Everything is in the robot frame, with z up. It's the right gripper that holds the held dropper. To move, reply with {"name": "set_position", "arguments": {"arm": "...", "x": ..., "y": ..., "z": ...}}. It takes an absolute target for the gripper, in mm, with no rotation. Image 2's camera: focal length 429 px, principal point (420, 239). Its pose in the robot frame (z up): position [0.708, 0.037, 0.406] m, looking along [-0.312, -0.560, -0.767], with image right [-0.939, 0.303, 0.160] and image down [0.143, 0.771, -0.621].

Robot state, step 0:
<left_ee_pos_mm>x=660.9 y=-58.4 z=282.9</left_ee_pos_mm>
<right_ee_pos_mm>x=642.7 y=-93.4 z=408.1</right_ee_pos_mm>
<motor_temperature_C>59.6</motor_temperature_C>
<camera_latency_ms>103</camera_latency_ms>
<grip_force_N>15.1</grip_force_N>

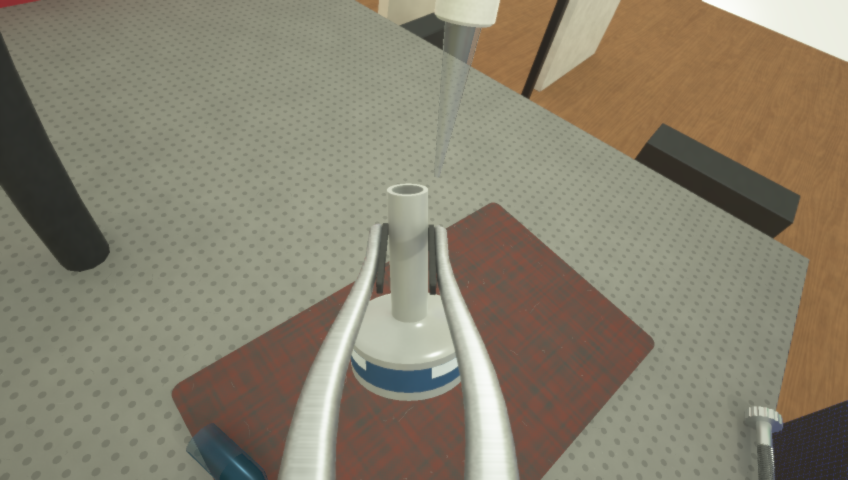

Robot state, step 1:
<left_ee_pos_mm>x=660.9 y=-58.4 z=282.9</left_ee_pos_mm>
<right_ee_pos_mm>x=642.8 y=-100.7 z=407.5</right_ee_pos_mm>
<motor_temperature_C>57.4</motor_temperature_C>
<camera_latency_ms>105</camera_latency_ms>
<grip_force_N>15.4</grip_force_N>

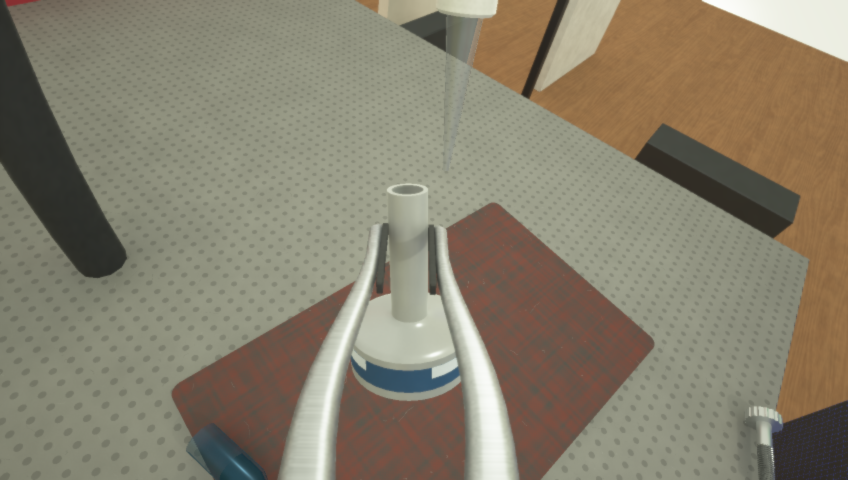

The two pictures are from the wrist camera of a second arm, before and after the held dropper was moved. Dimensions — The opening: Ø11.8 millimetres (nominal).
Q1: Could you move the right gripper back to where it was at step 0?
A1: {"name": "set_position", "arguments": {"arm": "right", "x": 642.7, "y": -93.4, "z": 408.1}}
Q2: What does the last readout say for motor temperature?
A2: 57.4 C
